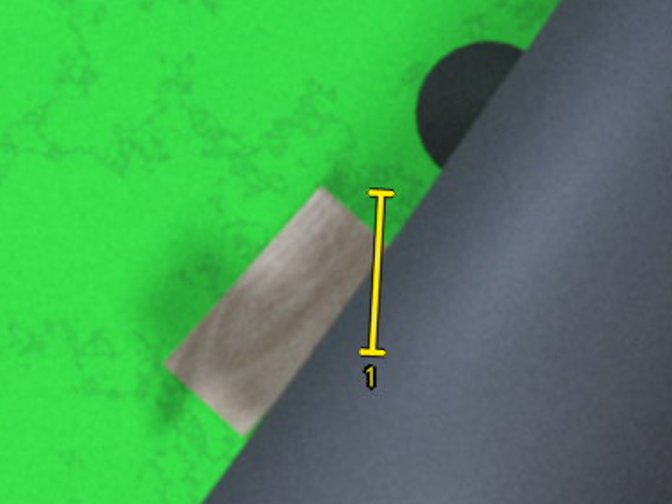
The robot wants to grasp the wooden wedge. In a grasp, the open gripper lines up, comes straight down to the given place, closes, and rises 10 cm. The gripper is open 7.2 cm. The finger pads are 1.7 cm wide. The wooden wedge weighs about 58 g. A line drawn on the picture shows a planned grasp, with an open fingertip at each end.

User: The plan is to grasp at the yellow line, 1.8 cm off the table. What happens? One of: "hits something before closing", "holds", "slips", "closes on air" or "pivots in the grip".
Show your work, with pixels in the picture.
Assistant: Open fingertips: [372, 352] and [381, 193]
Way in: clear.
The fingers overlap it by 1.5 cm from their tips.
They meet a corner or a slope.
That's too steep for friction to hold.
Answer: slips
